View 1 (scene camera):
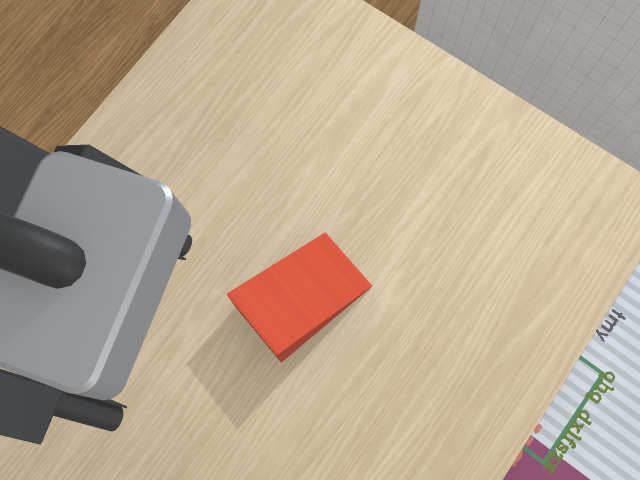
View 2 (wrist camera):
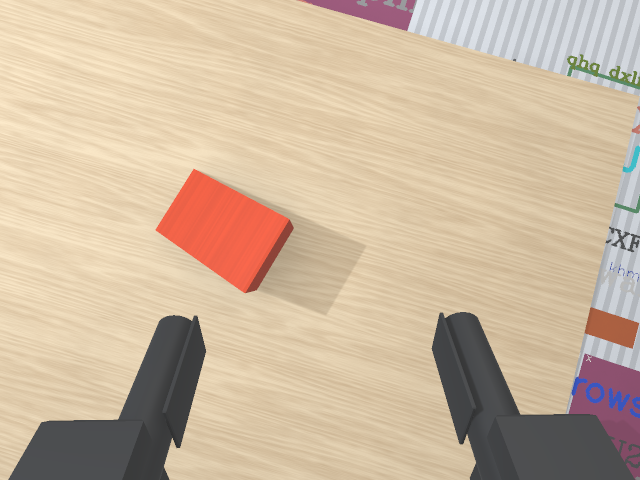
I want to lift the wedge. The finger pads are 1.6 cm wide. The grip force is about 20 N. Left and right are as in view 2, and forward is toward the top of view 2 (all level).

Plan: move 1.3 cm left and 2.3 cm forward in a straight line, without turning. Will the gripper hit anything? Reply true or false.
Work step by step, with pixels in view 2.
Path of the gripper's tip: (318, 332) to (277, 258)
Height above the table: 16.1 cm to 16.1 cm
Nothing is in the way.
Answer: false
